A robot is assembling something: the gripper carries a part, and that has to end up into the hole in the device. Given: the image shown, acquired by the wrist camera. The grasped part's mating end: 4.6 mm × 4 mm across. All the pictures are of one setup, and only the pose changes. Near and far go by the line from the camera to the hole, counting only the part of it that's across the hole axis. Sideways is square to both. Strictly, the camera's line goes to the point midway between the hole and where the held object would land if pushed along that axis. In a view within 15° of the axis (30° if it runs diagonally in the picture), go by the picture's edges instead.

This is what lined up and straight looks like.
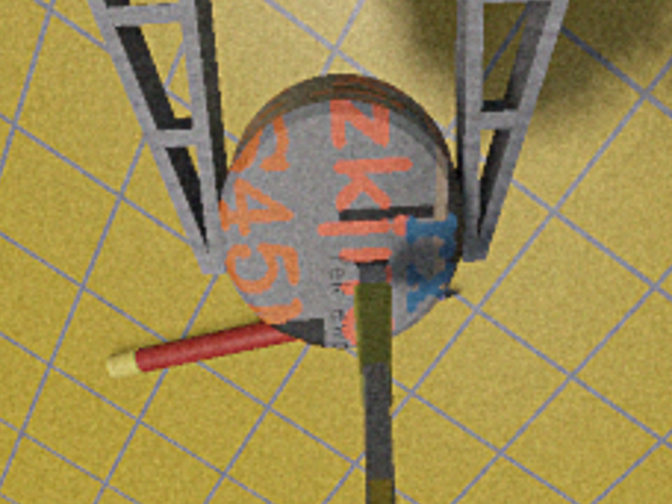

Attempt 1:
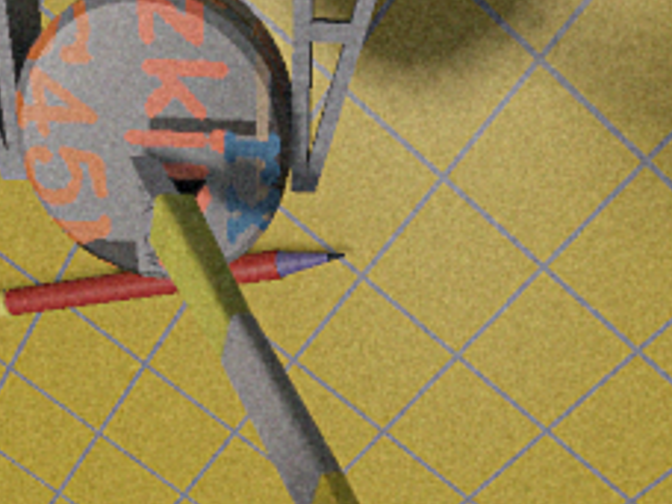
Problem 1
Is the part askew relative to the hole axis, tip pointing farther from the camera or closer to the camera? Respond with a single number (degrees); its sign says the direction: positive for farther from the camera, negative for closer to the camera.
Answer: -1

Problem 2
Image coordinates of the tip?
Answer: (142, 164)

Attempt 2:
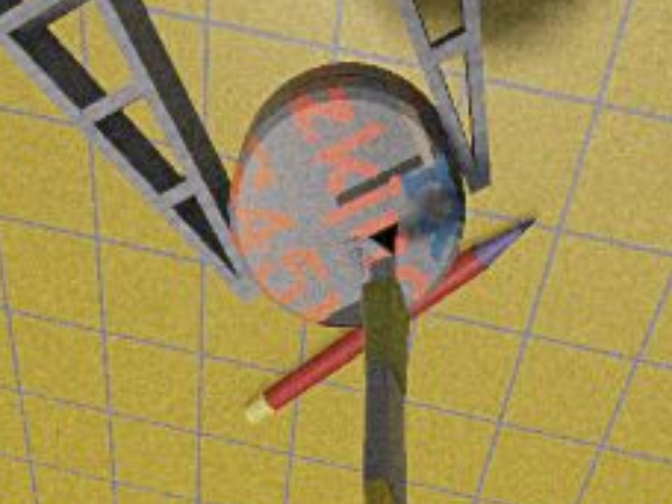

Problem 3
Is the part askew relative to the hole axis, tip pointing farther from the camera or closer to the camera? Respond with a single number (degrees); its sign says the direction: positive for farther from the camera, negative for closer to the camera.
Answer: -1

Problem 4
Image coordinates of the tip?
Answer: (385, 264)

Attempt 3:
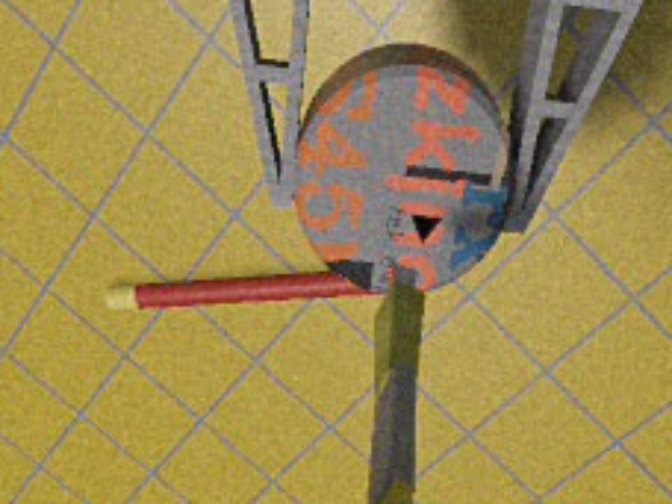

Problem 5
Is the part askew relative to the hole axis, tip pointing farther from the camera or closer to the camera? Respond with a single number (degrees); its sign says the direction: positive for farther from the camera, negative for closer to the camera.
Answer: 1

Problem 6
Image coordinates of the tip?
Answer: (401, 272)

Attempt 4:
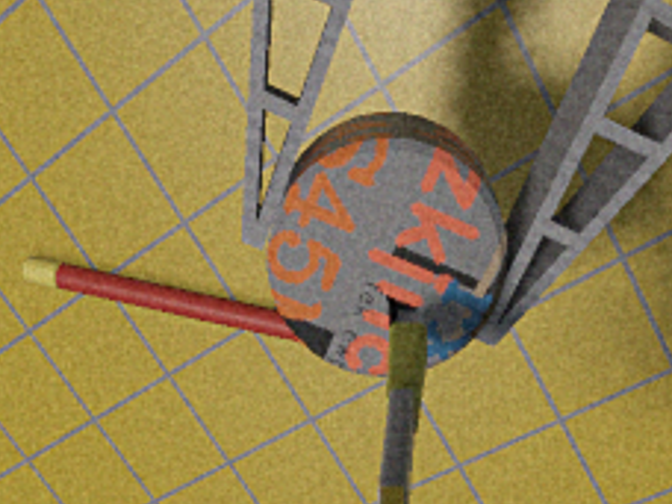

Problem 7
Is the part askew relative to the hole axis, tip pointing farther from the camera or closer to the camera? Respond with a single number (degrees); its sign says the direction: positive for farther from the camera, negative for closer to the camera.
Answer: 4

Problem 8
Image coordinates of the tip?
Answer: (410, 317)

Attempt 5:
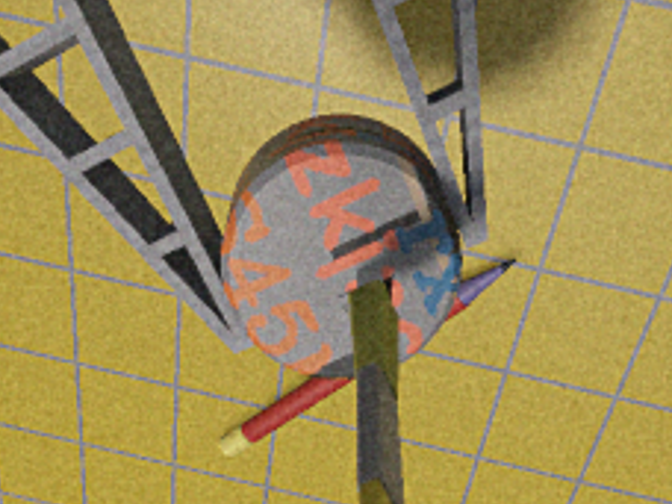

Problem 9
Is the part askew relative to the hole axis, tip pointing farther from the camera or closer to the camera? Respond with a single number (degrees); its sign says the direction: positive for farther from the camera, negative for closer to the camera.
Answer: 0

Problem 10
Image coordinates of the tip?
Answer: (372, 270)

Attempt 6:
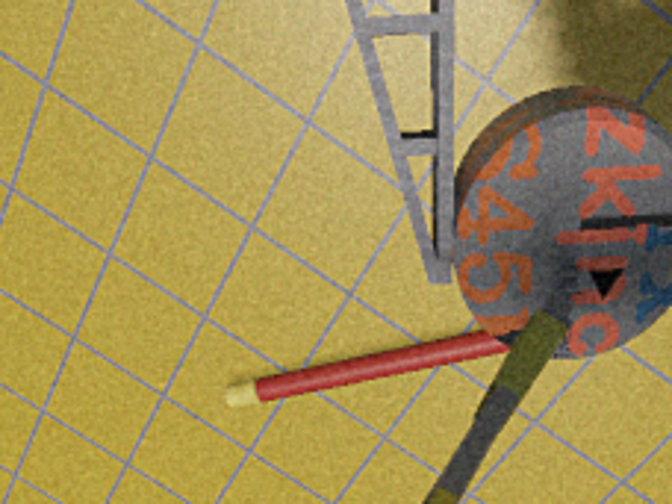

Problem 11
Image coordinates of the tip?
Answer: (558, 306)

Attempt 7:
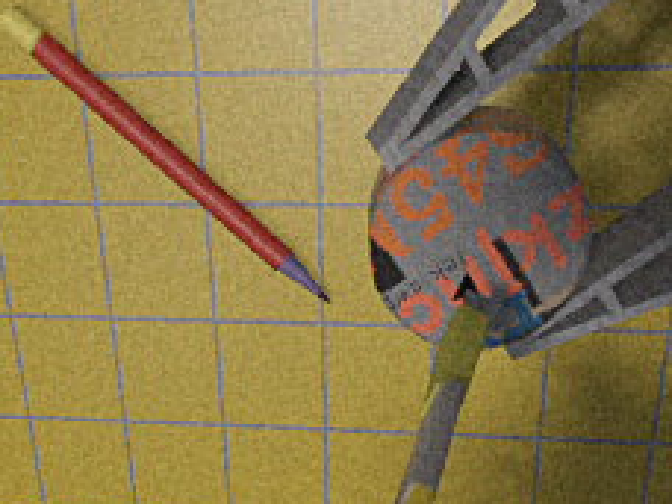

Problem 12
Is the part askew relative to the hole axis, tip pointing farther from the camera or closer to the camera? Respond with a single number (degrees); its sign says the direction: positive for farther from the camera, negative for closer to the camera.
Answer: 7

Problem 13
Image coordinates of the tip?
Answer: (474, 300)
